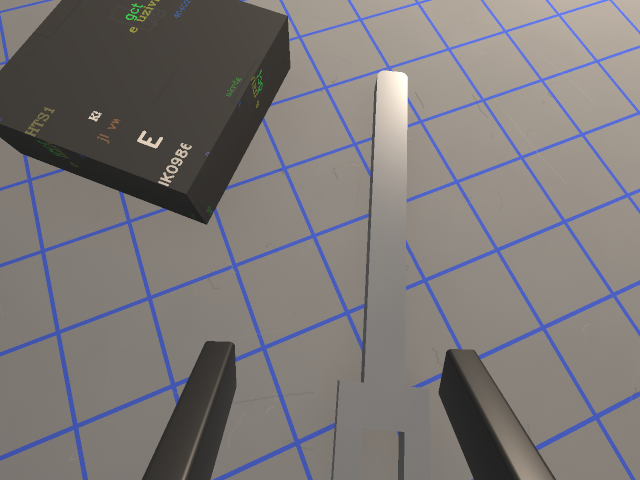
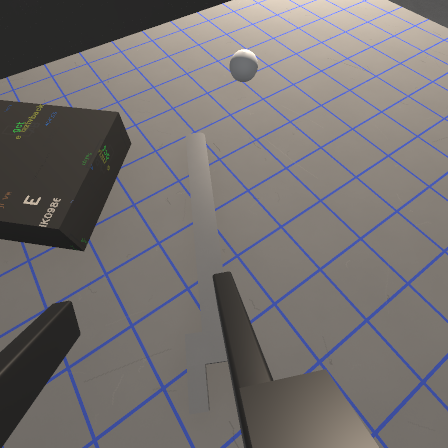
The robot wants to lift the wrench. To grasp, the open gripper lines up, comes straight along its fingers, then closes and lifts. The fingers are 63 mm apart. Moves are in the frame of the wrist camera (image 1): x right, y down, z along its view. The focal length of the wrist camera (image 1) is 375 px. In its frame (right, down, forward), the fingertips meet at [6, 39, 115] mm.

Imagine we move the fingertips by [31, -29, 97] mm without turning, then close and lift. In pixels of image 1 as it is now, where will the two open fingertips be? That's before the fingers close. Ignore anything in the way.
[330, 255] and [441, 259]

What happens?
It's held firmly, and lifts cleanly.

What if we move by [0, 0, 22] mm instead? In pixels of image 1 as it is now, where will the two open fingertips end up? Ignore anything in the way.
[249, 344] and [422, 350]

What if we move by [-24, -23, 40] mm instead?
[199, 277] and [353, 282]
